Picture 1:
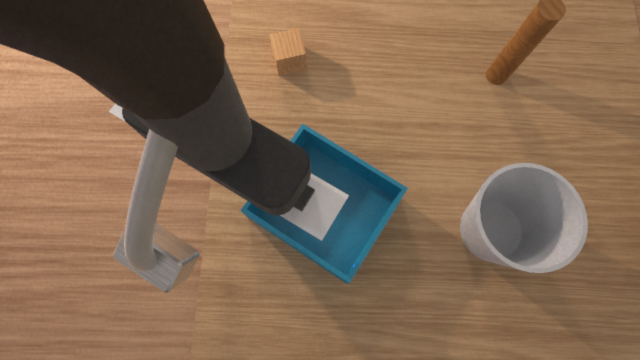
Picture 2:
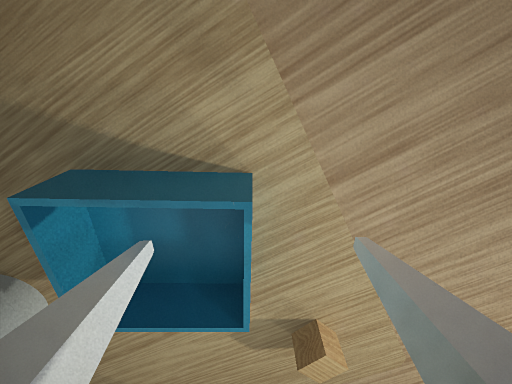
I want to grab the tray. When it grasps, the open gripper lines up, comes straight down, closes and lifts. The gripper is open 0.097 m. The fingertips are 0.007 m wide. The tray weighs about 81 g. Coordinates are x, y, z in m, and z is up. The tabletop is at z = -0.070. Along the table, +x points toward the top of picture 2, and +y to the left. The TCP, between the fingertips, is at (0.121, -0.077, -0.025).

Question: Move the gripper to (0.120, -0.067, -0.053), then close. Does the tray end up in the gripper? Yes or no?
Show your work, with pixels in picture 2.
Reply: Open fingertips: (156, 216) and (319, 213)
Their height above the table: 0.017 m
Way in: clear.
The fingers overlap it by 0.022 m from their tips.
Width at the pads: 0.003 m
Once gripped, the pads press on it head-on.
Weight: about 81 g
Center of mass: (166, 247), 0.061 m horizontally from the middle of where it's gripped
The pads can hold that.
Answer: Yes

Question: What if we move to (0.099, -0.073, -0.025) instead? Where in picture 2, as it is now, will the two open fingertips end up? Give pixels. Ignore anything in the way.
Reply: (155, 279) and (340, 275)
